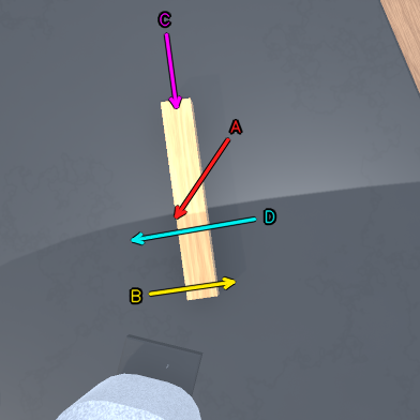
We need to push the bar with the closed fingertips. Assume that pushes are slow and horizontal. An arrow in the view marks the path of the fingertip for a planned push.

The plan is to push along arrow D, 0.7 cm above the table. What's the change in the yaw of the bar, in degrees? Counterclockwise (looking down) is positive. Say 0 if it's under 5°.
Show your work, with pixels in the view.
The push goes from (254, 219) to (133, 240).
In the view, it goes mostly left.
The center of mass is at (190, 199).
The push's line passes below the center of mass.
Pushing left, below the center of mass, turns it clockwise.
Answer: -46
